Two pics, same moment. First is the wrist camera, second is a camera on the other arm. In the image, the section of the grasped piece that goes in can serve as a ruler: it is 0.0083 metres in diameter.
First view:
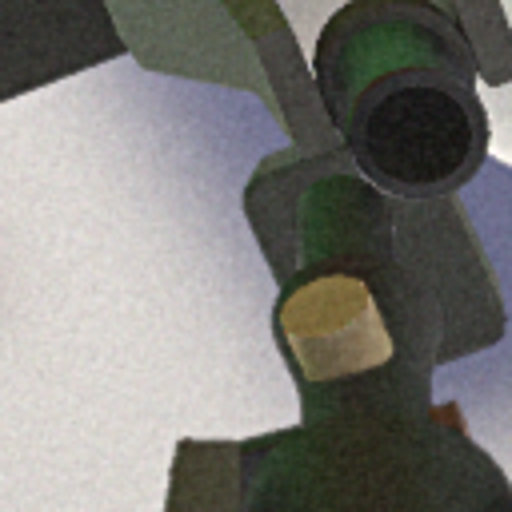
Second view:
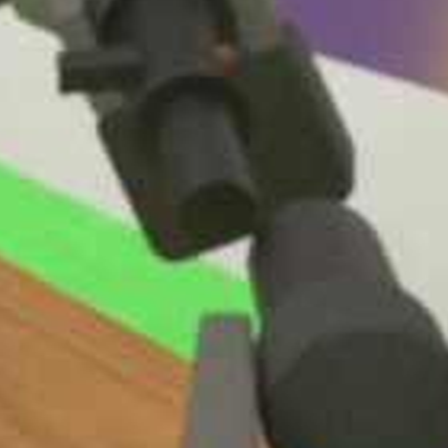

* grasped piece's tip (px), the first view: x=341, y=213
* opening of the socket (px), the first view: x=418, y=135
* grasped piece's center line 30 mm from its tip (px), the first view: x=371, y=452
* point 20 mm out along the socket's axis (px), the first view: x=451, y=219
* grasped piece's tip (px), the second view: x=217, y=214
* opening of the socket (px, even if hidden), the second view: x=314, y=260
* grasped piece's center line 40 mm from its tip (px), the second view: x=164, y=23
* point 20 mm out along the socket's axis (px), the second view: x=285, y=171
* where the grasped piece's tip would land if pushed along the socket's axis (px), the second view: x=221, y=236
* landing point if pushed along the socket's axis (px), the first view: x=337, y=194
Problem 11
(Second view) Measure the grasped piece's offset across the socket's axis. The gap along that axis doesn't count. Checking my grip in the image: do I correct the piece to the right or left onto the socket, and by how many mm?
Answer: Right, 7.9 mm
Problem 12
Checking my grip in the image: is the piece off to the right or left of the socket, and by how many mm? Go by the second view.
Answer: Left, 7.9 mm
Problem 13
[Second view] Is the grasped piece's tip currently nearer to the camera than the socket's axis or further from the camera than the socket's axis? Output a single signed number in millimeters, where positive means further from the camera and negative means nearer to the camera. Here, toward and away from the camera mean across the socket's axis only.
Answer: -4.4
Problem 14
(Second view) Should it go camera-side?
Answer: No.
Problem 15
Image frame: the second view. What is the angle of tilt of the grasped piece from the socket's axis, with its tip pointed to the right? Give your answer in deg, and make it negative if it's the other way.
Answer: 2
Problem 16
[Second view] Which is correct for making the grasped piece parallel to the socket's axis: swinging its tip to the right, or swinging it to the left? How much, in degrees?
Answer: left, 2 degrees
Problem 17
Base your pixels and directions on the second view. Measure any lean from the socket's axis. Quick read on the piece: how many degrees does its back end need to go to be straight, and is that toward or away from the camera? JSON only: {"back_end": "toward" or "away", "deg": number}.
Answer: {"back_end": "away", "deg": 12}
